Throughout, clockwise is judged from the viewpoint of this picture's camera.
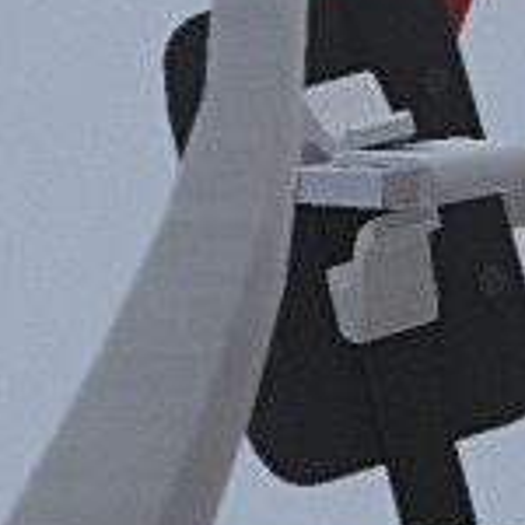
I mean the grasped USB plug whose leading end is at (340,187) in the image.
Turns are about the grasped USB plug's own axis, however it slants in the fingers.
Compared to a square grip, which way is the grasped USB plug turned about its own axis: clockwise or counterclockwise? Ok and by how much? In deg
19° clockwise
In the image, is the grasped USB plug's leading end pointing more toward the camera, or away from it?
toward
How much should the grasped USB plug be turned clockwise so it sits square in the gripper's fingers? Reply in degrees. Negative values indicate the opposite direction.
-19
